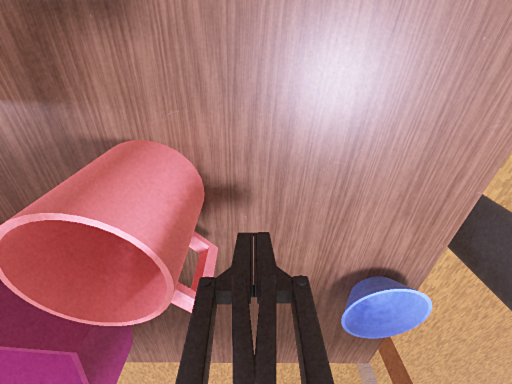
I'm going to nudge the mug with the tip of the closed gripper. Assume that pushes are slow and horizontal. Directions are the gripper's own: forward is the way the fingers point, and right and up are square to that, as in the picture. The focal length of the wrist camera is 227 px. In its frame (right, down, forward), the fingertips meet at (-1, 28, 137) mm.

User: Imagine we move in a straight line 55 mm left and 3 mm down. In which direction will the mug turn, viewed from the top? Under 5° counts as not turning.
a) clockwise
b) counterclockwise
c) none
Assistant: c
